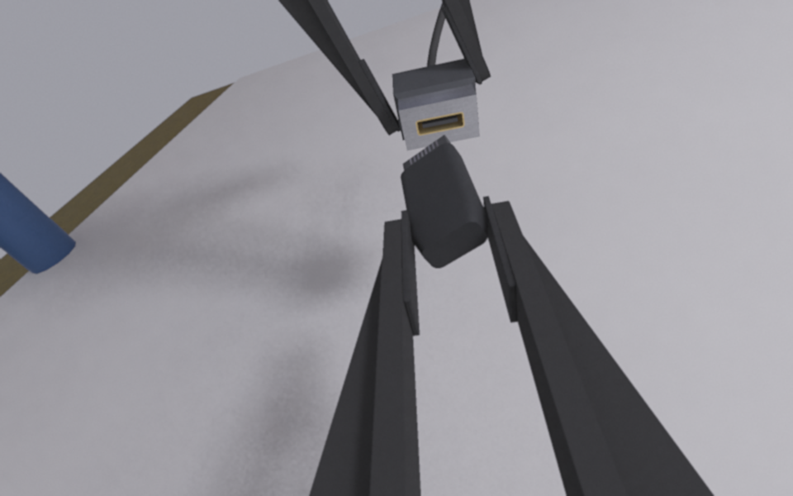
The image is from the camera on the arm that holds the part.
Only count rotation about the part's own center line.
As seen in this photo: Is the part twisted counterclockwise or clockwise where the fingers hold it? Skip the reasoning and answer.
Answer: counterclockwise
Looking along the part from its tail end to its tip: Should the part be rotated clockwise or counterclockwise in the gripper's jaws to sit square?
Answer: clockwise
